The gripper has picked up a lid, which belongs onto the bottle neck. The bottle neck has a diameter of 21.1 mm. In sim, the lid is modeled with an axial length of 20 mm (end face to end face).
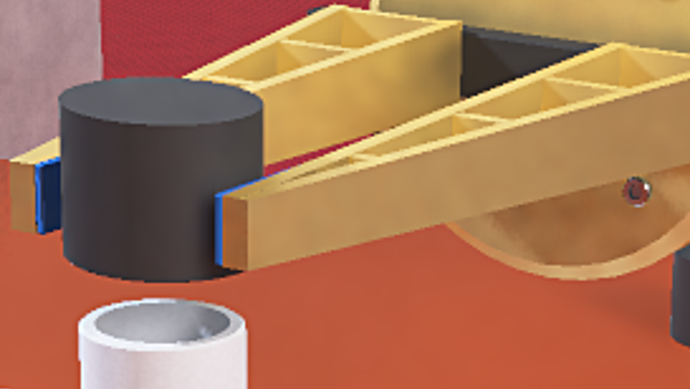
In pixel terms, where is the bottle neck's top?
(162, 322)
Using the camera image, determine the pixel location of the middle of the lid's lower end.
(164, 254)
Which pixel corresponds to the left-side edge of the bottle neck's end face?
(82, 323)
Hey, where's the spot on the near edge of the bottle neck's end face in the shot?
(163, 347)
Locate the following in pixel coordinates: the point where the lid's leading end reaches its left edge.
(63, 253)
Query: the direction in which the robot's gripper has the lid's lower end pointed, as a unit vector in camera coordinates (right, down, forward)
[-0.07, 0.92, 0.40]
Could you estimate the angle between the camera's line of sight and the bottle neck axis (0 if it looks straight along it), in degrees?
72 deg
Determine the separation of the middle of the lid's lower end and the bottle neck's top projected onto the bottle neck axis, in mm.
8.9 mm
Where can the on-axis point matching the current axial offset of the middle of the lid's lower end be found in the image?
(160, 255)
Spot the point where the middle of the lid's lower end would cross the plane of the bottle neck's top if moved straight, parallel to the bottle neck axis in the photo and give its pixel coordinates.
(166, 320)
